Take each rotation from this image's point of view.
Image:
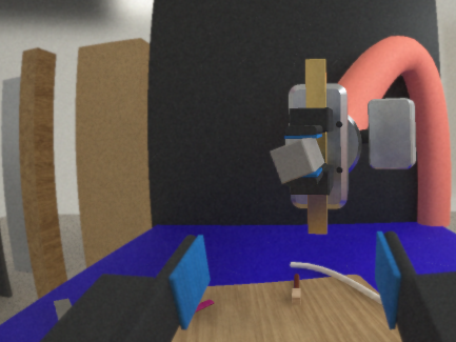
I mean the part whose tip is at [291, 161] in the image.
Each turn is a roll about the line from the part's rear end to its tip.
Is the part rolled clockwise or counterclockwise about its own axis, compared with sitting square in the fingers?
Counterclockwise
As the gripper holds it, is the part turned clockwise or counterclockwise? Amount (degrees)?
Counterclockwise, 20°
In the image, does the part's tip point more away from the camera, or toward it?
Toward
